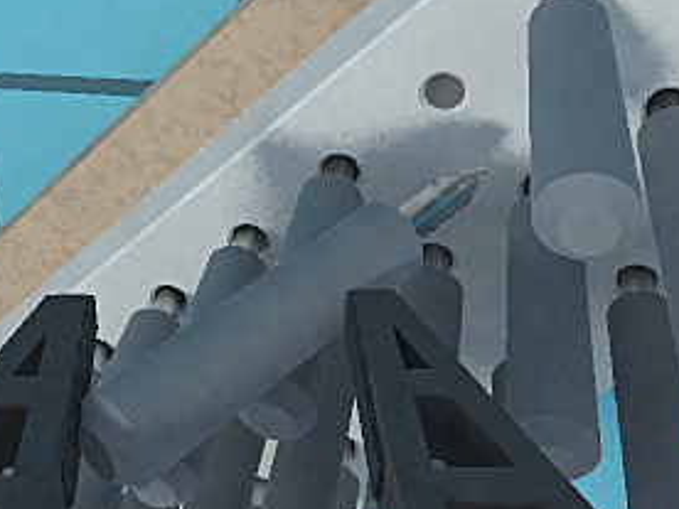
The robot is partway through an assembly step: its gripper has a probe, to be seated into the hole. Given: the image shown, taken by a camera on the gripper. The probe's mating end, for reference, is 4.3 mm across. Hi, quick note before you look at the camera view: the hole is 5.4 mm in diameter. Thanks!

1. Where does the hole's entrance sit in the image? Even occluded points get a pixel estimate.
(444, 94)
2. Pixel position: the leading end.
(485, 168)
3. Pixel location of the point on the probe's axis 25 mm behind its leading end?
(352, 266)
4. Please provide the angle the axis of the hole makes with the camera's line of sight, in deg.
29
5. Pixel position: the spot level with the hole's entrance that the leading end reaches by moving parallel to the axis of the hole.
(488, 107)
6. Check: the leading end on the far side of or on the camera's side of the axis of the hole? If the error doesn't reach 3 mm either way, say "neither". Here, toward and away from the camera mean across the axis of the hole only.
neither
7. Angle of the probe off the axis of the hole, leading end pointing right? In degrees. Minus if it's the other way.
30
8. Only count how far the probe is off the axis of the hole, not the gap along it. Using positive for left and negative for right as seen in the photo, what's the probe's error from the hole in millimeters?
-5.7 mm
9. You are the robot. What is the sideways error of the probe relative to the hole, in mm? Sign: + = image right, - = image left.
+5.7 mm
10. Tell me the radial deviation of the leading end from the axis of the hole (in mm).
5.9
